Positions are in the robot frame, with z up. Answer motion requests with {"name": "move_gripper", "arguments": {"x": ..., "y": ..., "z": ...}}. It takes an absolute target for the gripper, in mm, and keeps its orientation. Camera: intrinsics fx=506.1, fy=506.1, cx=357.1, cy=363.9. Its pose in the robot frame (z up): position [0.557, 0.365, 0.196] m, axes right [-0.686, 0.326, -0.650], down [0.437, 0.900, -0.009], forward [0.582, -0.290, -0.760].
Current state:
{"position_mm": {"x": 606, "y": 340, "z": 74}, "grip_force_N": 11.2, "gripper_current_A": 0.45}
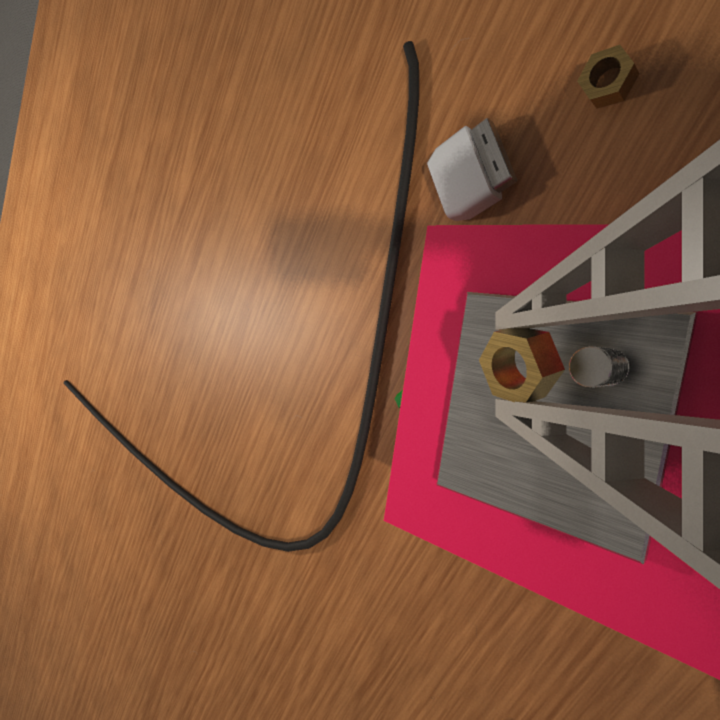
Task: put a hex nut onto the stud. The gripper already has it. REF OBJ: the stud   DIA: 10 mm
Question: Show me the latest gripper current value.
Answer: 0.45 A
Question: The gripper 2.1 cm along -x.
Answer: {"name": "move_gripper", "arguments": {"x": 585, "y": 340, "z": 74}}
